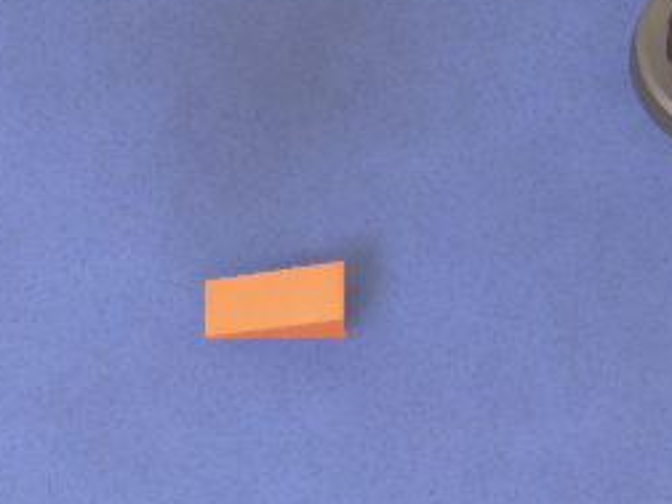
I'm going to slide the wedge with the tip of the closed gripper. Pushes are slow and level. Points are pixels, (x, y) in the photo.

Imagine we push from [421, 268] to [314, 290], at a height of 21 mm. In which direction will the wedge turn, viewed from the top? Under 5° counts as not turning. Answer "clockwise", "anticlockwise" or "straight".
straight

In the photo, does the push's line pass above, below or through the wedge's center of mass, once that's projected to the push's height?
Through it

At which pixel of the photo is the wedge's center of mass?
[293, 303]

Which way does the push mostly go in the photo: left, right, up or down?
left
